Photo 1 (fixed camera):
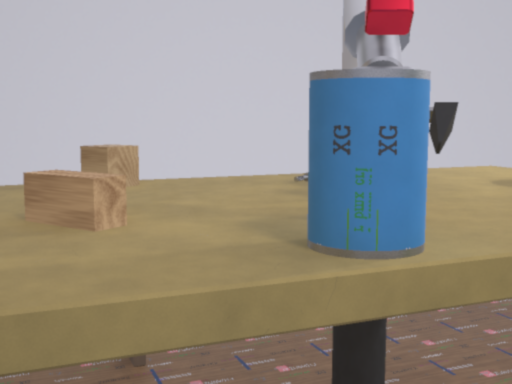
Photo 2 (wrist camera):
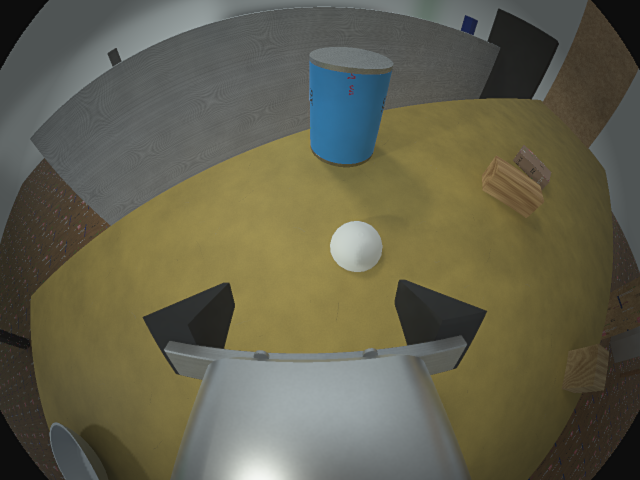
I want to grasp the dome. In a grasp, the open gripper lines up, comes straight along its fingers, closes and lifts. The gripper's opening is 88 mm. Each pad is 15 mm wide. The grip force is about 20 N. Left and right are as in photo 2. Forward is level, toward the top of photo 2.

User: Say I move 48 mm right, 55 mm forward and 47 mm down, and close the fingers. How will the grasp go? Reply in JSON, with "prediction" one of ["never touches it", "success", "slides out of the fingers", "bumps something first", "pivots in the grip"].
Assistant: {"prediction": "success"}

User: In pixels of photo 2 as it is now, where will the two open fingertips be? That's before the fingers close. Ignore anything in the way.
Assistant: [320, 243] and [421, 241]
